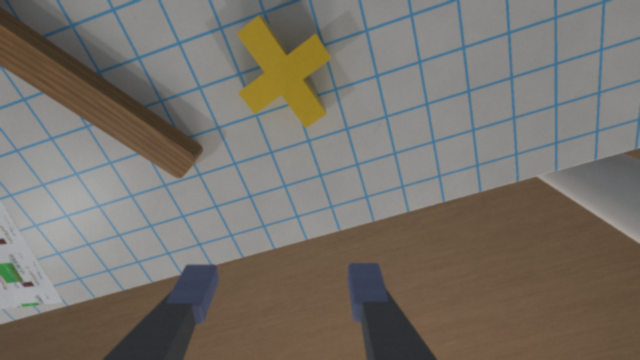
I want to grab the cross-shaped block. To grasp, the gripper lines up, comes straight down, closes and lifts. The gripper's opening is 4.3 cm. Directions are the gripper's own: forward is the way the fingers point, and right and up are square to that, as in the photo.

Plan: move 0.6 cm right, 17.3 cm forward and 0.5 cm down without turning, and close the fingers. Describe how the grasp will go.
The fingers miss it, and close on air.

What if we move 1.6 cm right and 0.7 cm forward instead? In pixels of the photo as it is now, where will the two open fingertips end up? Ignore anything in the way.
(270, 258) and (391, 257)

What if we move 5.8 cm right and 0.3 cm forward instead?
(391, 265) and (514, 264)
